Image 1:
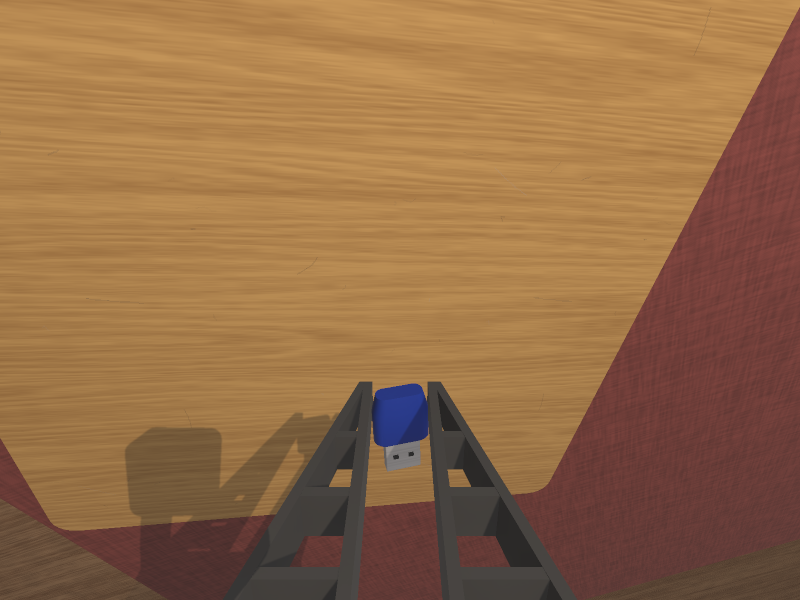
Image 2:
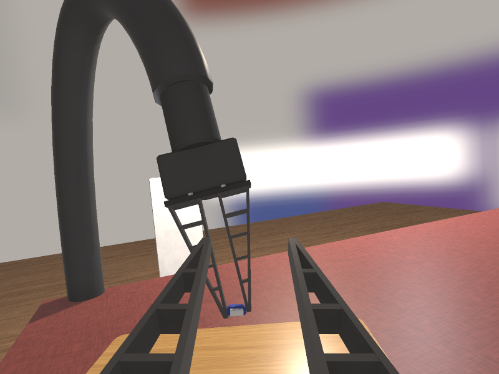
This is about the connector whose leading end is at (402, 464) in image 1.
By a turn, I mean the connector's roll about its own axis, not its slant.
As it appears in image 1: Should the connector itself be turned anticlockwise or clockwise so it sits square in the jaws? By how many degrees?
13.9° clockwise
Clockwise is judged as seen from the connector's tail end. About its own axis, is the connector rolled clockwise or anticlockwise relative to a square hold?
anticlockwise
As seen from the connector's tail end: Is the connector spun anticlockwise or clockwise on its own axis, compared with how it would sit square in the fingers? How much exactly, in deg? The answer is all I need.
13.9° anticlockwise
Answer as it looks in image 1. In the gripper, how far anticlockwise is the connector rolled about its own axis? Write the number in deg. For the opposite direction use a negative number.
13.9
